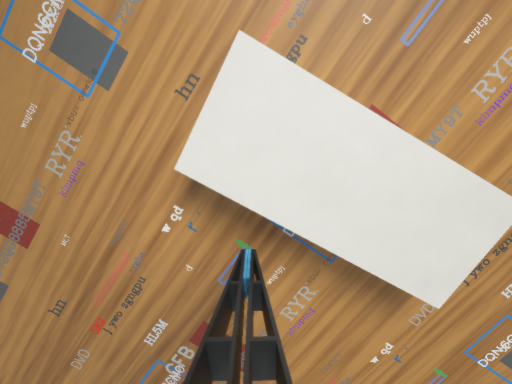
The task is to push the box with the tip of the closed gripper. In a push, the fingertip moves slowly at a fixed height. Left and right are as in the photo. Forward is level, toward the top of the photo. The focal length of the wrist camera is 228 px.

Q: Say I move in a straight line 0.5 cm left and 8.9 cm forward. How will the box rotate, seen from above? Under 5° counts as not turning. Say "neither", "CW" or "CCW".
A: CW
